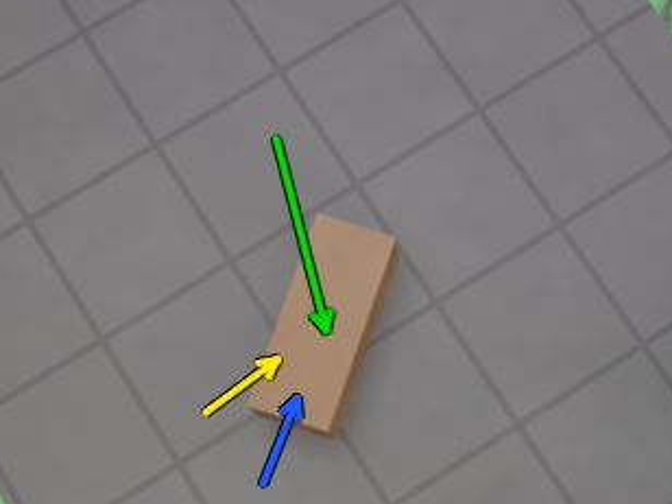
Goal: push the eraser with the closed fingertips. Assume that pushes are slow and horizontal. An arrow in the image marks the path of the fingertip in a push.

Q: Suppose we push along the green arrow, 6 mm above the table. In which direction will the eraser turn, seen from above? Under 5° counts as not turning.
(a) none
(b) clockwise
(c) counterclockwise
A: b
